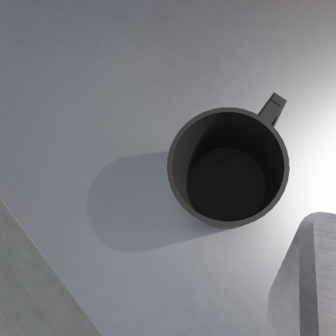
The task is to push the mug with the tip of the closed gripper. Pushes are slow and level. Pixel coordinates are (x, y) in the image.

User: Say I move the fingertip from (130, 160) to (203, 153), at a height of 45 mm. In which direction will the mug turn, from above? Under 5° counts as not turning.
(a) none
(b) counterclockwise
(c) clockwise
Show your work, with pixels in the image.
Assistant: In the image, it goes mostly right.
The center of mass is at (231, 173).
The push's line passes above the center of mass.
Pushing right, above the center of mass, turns it clockwise.
Answer: c
